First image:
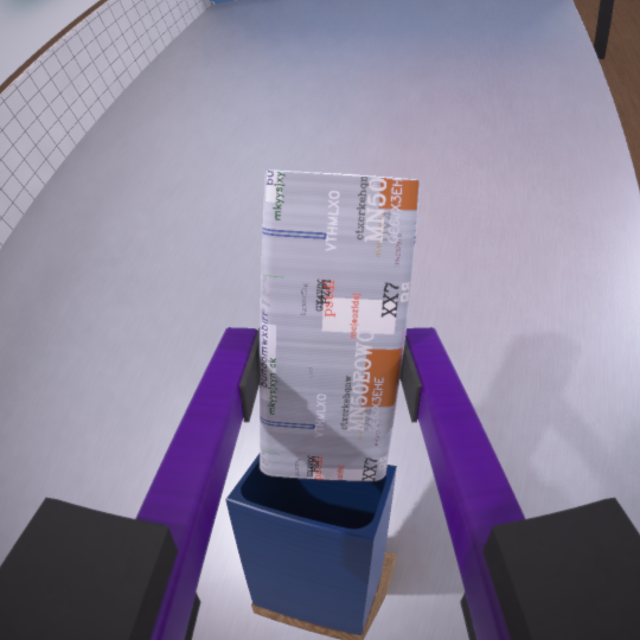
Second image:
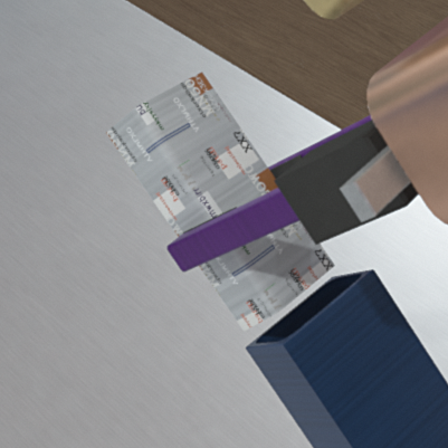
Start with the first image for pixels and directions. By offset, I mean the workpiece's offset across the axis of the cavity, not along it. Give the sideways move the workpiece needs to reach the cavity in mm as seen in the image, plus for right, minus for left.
-2.8 mm
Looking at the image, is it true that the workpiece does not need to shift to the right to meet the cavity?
Yes
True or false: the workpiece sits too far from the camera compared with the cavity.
True
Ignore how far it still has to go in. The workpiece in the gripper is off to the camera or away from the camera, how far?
Away from the camera, 7.7 mm.
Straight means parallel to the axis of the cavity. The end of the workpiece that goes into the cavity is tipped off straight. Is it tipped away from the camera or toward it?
toward
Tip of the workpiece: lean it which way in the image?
Right
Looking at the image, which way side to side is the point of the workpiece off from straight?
Left
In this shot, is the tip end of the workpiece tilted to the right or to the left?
It's tilted to the left.
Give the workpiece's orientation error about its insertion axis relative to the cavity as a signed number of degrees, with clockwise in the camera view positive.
-18°
